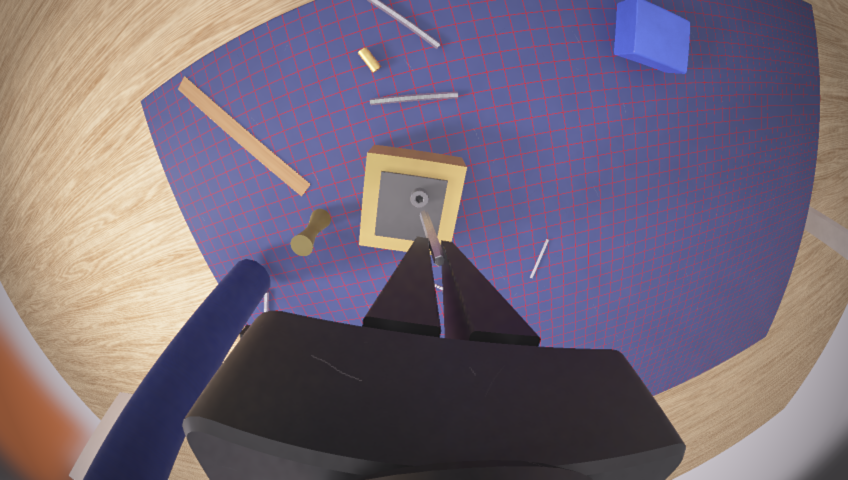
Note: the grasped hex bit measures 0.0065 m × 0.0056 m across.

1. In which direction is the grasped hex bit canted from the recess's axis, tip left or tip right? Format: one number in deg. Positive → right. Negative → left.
-6

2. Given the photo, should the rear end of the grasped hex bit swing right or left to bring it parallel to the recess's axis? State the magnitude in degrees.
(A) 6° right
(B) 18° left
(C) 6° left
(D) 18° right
C

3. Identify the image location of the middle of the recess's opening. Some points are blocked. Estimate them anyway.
(419, 199)

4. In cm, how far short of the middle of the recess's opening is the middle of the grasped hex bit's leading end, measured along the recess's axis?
3.2 cm

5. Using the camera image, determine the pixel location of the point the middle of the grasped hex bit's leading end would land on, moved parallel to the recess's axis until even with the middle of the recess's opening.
(423, 199)

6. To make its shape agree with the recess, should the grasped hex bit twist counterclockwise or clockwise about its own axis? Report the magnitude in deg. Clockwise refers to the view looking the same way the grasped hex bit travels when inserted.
Hard to tell from this view: somewhere between 17° clockwise and 15° counterclockwise. I'd look again from closer, or from another side.

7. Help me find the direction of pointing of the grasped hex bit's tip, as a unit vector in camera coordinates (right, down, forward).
[-0.10, -0.38, 0.92]

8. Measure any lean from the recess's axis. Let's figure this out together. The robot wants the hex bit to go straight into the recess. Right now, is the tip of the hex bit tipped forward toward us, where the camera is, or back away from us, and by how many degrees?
Back away from us, 5 degrees.

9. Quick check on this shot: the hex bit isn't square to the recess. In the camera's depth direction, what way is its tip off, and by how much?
Away from the camera, 5°

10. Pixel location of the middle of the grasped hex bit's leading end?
(423, 214)

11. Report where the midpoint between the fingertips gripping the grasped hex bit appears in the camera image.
(434, 241)

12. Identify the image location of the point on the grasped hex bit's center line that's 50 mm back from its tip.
(432, 239)

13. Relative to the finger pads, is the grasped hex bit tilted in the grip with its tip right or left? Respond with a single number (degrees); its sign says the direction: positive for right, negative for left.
-6

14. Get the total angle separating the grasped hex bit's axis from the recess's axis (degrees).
8°
